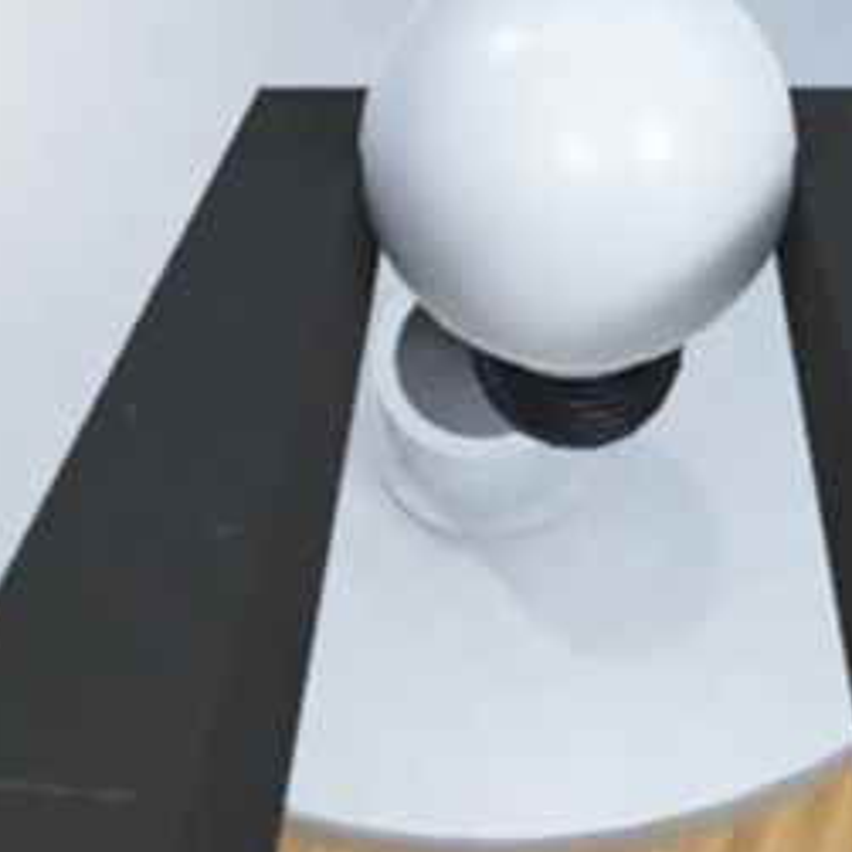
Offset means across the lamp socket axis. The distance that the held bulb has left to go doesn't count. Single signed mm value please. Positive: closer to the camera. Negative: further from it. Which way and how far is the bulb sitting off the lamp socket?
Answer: 14.8
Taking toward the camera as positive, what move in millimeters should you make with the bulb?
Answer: -14.8 mm
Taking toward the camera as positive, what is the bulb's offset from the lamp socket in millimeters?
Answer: 14.8 mm
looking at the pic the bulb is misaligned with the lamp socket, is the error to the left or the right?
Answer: to the right
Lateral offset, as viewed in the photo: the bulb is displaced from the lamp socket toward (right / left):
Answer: Right
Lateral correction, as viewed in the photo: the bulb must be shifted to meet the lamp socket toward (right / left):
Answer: Left
